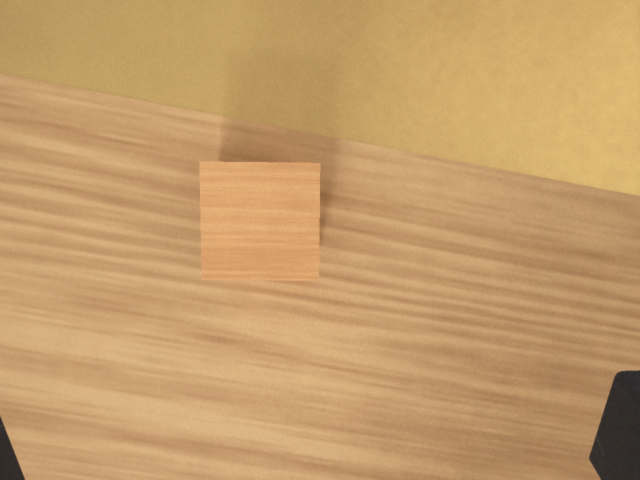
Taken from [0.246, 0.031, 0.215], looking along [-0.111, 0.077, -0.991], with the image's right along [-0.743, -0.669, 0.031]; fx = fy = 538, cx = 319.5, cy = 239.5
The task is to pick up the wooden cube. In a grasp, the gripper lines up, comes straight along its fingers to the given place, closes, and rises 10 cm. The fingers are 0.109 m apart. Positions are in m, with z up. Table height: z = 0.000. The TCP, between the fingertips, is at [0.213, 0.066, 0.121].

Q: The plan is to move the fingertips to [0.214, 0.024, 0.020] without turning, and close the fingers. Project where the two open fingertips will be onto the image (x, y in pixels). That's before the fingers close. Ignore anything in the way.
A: [230, 216] and [527, 208]

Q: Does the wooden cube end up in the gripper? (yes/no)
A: no

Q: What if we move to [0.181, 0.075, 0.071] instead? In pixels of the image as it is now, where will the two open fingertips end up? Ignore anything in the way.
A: [178, 442] and [558, 427]

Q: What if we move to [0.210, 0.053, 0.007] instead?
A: [196, 274] and [471, 266]

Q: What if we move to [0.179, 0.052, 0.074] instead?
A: [235, 394] and [625, 380]

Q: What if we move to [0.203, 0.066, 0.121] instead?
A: [56, 473] and [637, 451]
